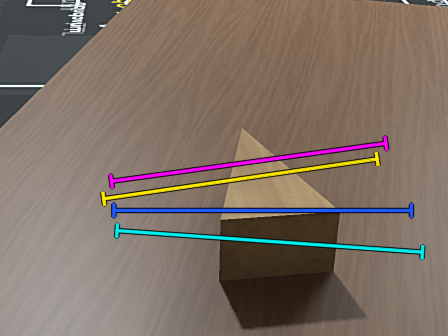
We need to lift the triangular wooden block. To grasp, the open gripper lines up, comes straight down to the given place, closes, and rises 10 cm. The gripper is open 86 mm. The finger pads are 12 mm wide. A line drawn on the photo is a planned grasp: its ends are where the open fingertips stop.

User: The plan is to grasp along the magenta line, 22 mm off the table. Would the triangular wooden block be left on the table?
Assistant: Yes.
